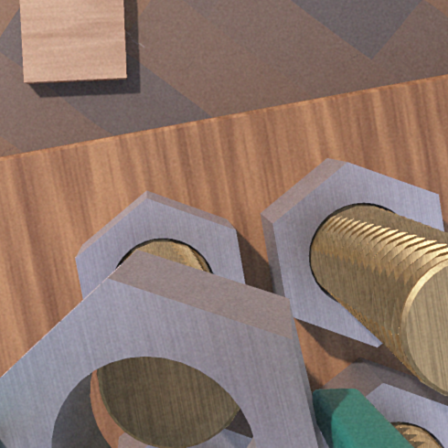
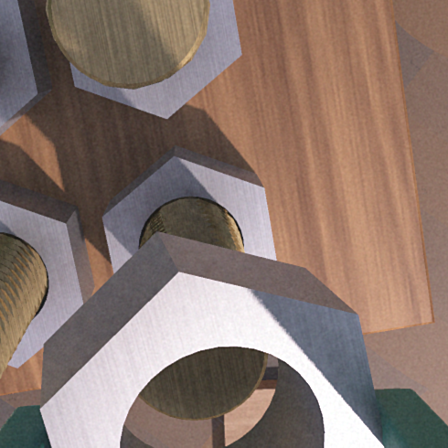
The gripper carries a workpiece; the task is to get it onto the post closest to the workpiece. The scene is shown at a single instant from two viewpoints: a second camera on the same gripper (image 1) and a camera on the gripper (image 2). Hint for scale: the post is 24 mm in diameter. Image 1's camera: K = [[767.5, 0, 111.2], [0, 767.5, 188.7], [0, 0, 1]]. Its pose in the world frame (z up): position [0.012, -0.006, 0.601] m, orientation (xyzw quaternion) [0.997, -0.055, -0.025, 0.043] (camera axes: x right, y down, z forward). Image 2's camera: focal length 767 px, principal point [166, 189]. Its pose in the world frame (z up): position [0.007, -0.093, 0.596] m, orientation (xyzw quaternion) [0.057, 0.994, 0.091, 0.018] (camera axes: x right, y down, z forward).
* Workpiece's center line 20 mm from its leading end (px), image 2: [223, 443]
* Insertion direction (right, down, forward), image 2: [0.02, -0.18, 0.98]
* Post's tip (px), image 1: [171, 379]
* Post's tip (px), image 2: [194, 353]
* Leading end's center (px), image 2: [194, 374]
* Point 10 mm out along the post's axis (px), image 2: [194, 381]
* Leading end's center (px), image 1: [173, 397]
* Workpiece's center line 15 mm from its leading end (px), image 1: [158, 440]
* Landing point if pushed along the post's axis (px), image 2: [194, 353]
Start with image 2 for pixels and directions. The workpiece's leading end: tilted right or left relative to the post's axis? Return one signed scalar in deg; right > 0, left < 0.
-9
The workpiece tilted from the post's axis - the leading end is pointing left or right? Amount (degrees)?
Left, 9°
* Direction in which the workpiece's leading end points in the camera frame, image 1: [0.21, -0.09, 0.97]
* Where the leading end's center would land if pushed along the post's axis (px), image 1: [171, 379]
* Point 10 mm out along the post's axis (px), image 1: [174, 402]
